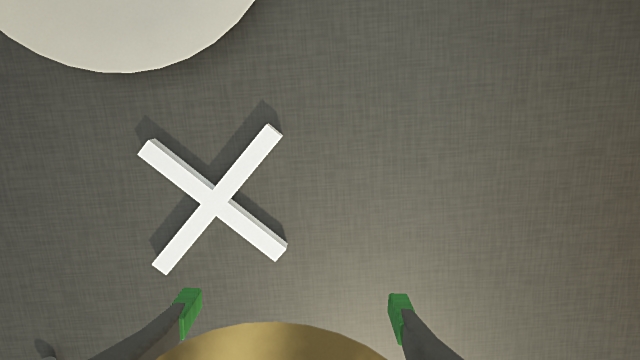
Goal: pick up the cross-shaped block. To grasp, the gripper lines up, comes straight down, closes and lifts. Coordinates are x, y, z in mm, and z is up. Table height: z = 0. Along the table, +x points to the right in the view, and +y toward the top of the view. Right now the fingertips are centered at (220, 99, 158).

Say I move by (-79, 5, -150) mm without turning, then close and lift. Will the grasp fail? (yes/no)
no

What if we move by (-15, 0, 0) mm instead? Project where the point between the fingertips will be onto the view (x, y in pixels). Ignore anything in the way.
(263, 300)

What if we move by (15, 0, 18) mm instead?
(328, 323)

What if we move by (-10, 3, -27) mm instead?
(279, 267)
